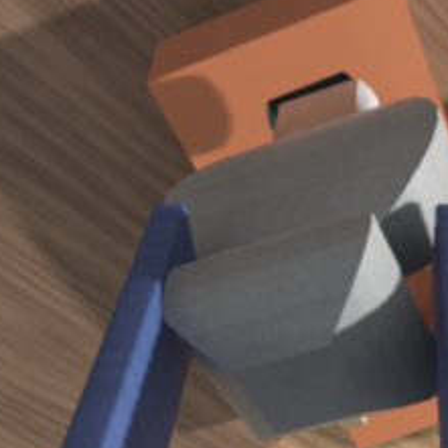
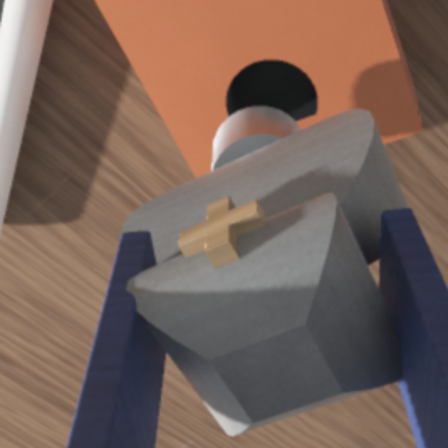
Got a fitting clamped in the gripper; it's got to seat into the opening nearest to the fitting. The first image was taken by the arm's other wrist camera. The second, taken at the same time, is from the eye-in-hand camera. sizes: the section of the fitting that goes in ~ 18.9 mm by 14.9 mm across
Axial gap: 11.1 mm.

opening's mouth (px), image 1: [316, 111]
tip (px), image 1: [330, 114]
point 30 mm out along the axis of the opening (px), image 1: [327, 186]
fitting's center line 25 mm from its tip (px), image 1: [322, 192]
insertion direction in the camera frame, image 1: [-0.13, -0.54, 0.83]
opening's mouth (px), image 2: [271, 103]
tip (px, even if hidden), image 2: [258, 148]
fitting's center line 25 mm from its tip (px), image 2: [263, 209]
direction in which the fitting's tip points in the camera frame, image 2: [0.01, -0.57, 0.82]
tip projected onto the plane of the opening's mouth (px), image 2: [263, 122]
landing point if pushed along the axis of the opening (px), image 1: [326, 90]
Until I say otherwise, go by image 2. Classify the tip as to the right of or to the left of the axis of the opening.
left
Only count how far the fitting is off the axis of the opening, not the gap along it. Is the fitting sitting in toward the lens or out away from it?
out
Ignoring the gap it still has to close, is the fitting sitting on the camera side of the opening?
No
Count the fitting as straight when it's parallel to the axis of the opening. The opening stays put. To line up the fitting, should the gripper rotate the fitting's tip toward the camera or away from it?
Rotate the tip 6° toward the camera.
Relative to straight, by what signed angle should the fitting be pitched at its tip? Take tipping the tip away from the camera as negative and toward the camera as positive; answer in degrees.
+6°
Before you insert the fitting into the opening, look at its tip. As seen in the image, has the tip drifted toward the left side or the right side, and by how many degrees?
The left side, 6 degrees
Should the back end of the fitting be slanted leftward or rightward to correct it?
It should be slanted leftward.
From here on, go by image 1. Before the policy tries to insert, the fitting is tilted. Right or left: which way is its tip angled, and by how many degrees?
Right, 8 degrees
